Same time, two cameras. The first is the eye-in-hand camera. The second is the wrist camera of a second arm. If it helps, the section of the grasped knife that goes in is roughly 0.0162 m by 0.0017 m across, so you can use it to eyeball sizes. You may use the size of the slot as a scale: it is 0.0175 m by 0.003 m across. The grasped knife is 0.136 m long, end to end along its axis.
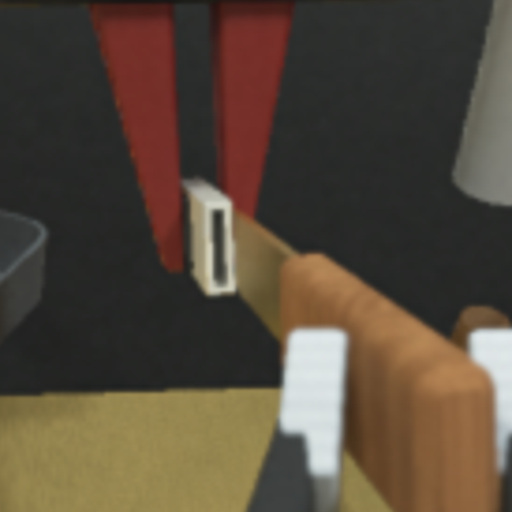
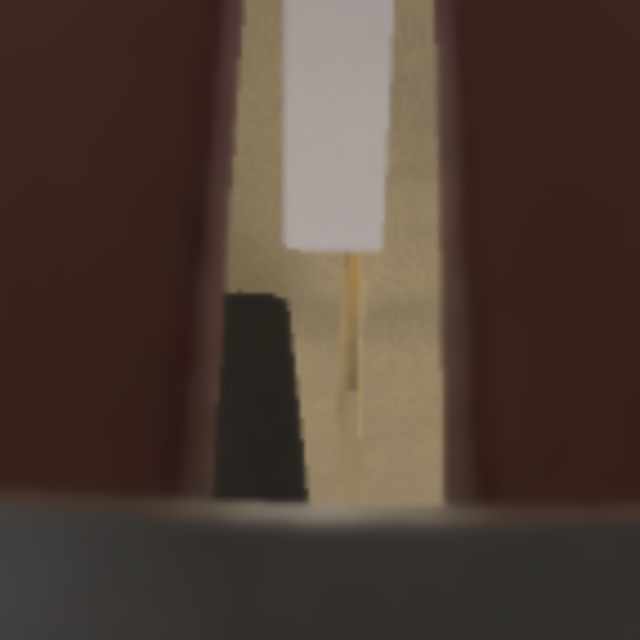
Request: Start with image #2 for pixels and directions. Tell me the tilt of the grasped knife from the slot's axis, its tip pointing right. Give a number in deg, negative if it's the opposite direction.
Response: 0
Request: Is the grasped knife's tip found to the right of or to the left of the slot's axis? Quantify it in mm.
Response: Right, 1.5 mm
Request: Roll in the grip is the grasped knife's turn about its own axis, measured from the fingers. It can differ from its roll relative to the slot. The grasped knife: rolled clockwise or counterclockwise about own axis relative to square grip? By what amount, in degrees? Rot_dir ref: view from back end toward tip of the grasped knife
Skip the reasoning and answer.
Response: Counterclockwise, 2°
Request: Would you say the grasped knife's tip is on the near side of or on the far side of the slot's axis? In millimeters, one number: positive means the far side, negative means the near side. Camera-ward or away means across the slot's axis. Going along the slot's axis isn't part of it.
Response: -2.3
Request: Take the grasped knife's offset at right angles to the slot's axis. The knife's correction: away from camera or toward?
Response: Away from the camera.
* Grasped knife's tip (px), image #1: [236, 248]
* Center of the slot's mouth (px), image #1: [219, 248]
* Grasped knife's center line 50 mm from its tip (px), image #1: [283, 293]
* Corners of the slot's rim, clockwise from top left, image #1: [210, 209], [224, 208], [228, 286], [214, 287]
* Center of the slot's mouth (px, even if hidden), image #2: [336, 138]
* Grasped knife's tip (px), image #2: [353, 303]
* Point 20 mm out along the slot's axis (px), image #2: [332, 317]
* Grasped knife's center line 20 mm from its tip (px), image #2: [349, 454]
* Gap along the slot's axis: 15.3 mm
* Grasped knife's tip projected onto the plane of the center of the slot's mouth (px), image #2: [358, 164]
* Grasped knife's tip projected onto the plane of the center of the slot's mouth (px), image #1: [225, 237]
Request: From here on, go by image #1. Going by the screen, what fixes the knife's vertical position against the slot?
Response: Bring it lower
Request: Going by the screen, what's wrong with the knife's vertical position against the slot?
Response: It's high
